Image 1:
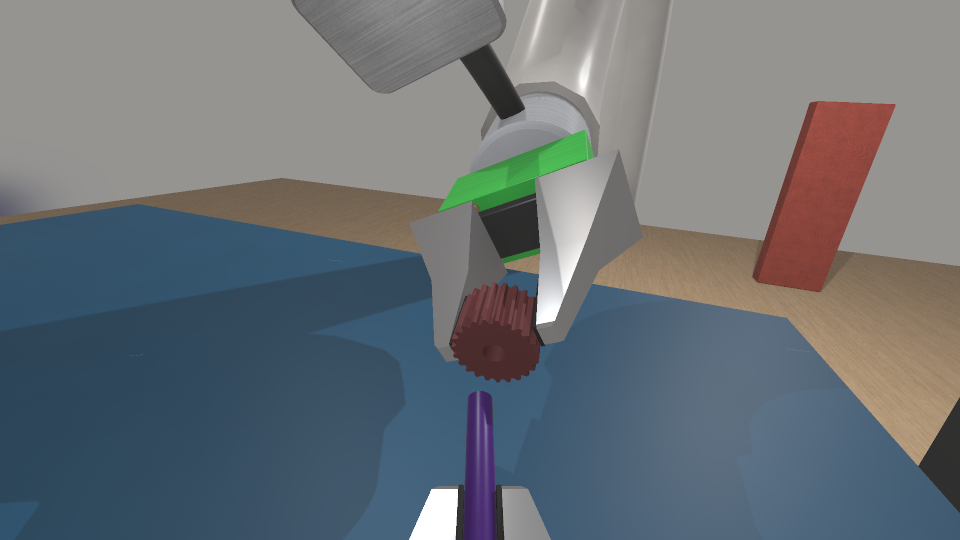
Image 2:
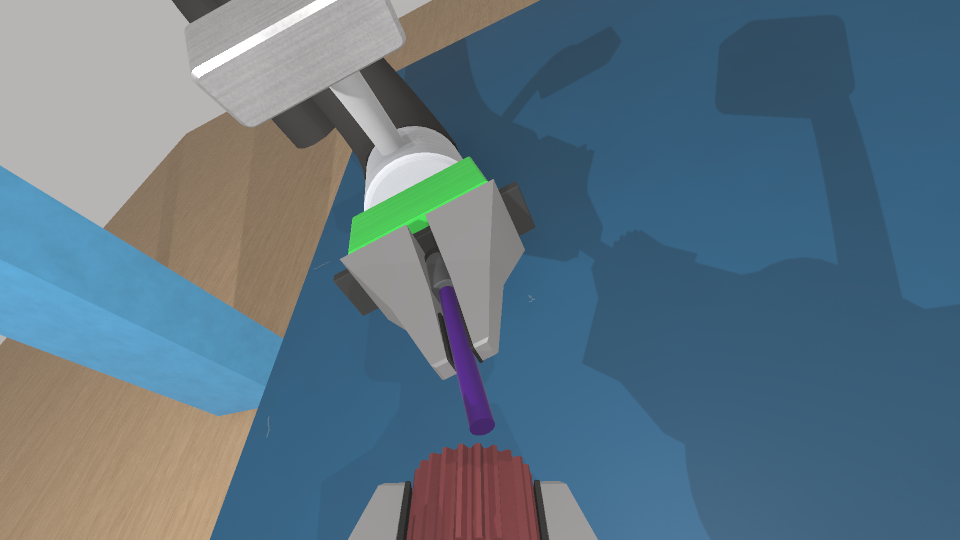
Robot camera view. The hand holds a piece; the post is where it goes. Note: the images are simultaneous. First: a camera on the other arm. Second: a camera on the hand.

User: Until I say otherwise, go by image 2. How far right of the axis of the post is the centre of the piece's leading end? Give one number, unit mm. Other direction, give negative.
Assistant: -5
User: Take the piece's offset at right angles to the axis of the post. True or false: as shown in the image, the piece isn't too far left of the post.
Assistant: False
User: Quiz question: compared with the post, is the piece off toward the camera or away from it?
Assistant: Toward it
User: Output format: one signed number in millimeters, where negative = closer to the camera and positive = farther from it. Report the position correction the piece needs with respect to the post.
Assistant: 2
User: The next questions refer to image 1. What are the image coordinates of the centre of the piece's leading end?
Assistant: (494, 353)
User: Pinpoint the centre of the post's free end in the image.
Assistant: (479, 399)
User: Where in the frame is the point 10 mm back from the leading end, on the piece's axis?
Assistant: (499, 328)
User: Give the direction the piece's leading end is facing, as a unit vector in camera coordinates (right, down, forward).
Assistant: [-0.19, 0.58, -0.79]
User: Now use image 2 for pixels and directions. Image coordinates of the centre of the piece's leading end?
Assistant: (472, 478)
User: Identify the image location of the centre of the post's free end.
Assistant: (482, 426)
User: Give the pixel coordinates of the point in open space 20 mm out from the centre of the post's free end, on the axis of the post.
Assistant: (504, 509)
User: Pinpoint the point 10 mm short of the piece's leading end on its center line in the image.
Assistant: (473, 529)
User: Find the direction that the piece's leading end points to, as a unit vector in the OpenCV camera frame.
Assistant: [-0.02, -0.53, 0.85]
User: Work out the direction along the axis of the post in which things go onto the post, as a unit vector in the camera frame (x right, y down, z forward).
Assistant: [-0.22, -0.51, 0.83]
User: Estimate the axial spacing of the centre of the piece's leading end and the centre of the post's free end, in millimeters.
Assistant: 13
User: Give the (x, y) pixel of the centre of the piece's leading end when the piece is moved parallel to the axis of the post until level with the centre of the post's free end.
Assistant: (461, 426)
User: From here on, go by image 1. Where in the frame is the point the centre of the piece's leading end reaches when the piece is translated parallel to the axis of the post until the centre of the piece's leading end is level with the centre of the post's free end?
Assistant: (495, 390)
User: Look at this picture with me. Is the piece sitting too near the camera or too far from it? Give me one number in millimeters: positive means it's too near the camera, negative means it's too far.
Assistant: +3 mm
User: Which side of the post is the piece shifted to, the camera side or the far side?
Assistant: The camera side, 3 mm.
